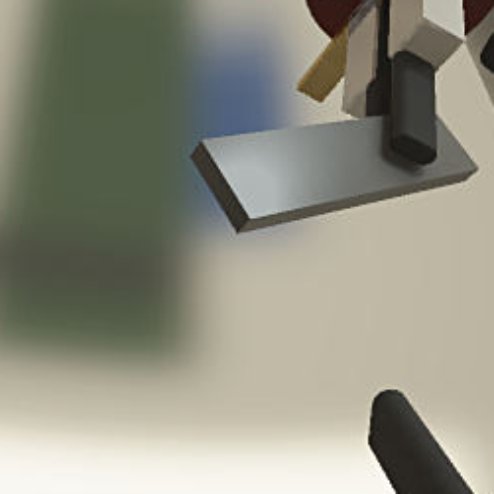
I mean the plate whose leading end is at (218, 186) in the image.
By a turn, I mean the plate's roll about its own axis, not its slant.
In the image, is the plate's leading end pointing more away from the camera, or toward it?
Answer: toward
